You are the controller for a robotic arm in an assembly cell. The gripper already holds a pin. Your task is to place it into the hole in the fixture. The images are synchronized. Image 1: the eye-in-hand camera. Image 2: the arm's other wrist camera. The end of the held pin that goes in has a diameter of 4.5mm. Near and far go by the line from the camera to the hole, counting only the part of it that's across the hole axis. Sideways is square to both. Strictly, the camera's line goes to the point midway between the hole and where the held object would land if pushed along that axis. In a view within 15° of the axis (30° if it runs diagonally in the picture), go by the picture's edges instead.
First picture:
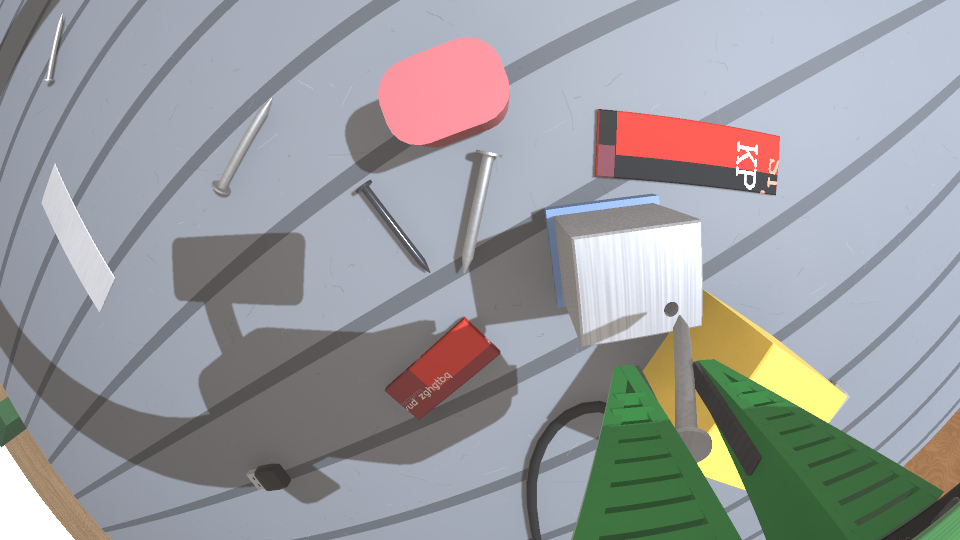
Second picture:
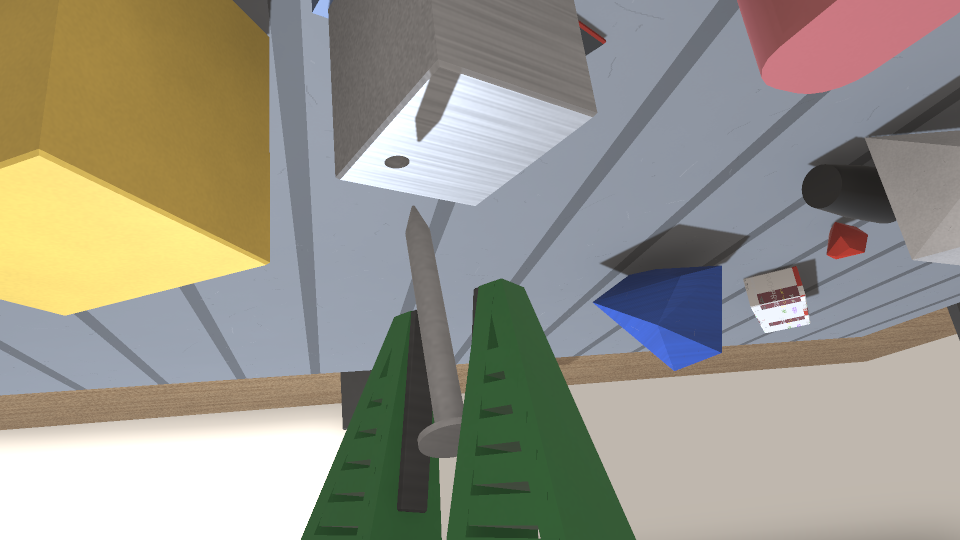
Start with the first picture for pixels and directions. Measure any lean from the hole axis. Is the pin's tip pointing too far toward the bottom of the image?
No
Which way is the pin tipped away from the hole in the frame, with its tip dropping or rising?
rising
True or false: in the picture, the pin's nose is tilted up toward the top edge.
True
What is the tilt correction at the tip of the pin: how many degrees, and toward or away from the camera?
7° toward the camera
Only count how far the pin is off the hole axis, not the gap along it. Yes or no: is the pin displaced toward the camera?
Yes
